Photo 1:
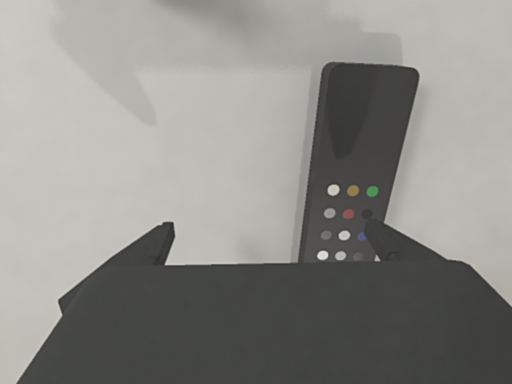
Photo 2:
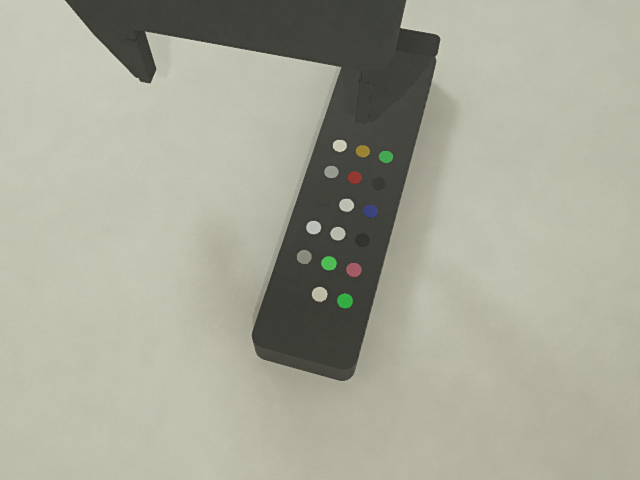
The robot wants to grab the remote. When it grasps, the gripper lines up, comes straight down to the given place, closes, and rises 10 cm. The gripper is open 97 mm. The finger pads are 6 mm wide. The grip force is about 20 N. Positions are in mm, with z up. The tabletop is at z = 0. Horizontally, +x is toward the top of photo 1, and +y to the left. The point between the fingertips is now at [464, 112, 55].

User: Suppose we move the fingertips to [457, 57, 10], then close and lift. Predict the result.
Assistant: It's held firmly, and lifts cleanly.

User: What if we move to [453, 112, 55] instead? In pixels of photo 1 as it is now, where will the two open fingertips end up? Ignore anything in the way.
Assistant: [175, 247] and [359, 244]
